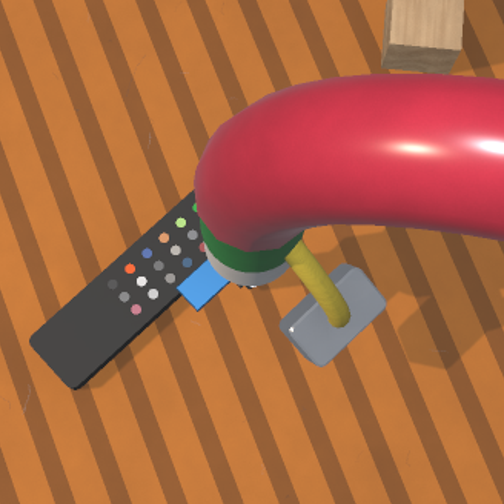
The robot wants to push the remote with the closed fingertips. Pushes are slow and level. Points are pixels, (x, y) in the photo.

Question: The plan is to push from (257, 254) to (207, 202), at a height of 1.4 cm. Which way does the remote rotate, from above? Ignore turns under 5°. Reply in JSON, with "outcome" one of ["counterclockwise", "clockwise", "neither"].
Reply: {"outcome": "counterclockwise"}
